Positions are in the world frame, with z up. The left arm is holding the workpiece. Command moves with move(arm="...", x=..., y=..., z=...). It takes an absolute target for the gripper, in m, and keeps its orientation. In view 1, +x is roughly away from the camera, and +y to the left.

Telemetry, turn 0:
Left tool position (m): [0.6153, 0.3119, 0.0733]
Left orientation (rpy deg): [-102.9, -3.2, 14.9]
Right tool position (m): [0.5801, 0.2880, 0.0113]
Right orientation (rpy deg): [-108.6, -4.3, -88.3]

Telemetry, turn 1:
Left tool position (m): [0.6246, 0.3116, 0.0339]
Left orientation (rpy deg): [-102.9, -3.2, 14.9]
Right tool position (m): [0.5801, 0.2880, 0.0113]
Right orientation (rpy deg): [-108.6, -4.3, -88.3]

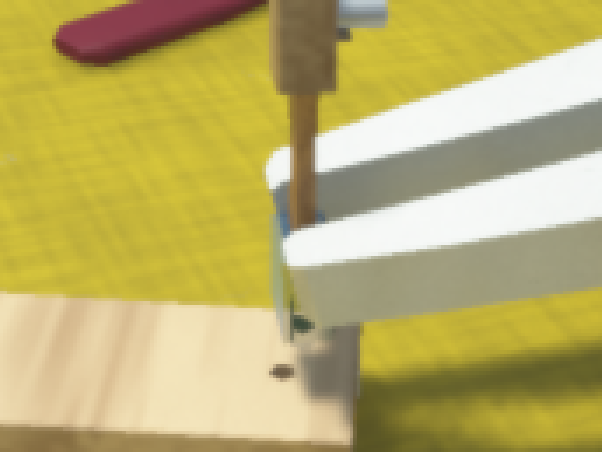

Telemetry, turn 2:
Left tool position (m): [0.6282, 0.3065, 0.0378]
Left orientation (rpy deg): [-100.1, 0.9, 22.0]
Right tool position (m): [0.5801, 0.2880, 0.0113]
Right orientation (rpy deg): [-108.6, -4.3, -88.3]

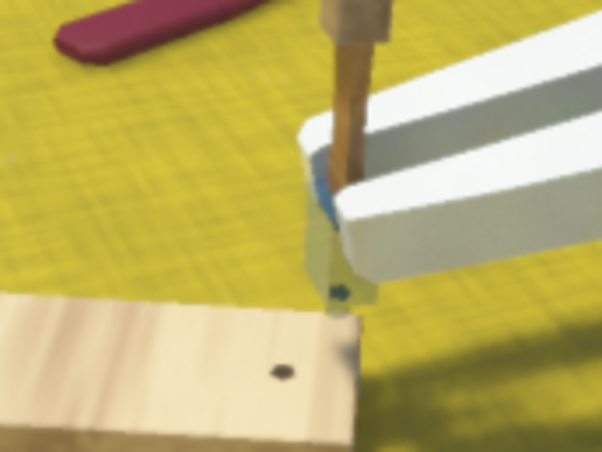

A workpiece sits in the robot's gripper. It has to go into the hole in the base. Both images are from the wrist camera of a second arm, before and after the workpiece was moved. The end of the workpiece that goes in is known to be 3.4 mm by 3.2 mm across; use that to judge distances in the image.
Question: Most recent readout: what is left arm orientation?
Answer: [-100.1, 0.9, 22.0]
